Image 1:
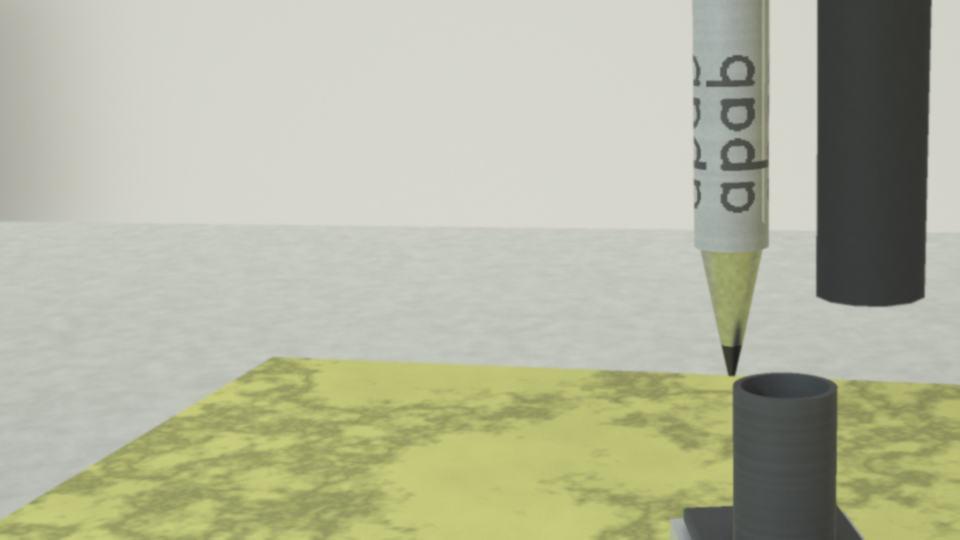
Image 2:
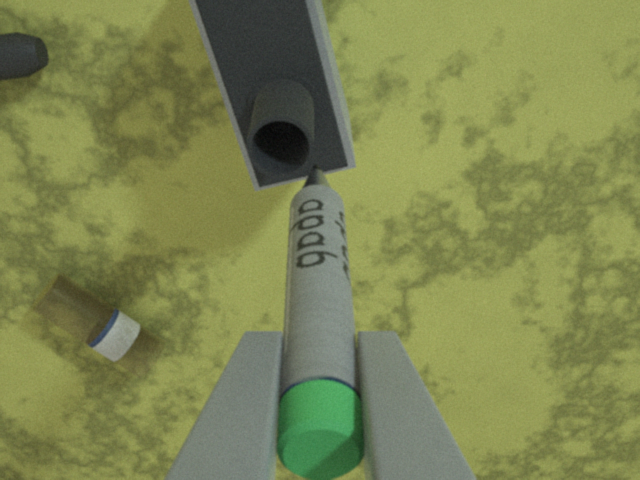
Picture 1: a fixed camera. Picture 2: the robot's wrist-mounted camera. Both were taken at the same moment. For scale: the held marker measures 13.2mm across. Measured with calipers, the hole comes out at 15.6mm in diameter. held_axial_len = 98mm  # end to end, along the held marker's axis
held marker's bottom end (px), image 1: (731, 375)
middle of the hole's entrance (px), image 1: (784, 386)
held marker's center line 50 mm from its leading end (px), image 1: (730, 100)
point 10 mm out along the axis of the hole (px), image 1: (785, 331)
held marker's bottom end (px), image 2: (316, 166)
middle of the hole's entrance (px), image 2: (280, 148)
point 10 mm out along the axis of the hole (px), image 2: (278, 164)
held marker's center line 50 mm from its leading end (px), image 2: (318, 269)
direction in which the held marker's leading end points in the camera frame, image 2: [-0.01, -0.53, 0.85]
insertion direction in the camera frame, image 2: [-0.01, -0.53, 0.85]
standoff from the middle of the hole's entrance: 0 mm
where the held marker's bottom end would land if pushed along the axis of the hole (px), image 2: (316, 165)
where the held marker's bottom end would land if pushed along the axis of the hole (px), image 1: (731, 376)
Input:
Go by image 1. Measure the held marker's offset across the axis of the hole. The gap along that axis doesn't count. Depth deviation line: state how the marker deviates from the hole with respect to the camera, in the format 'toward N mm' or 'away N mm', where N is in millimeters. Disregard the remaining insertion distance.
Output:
away 6 mm
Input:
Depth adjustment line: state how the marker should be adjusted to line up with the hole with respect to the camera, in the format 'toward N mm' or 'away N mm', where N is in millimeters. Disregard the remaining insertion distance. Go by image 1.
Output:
toward 6 mm
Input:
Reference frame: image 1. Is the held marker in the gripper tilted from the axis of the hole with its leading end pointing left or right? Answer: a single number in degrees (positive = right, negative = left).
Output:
0
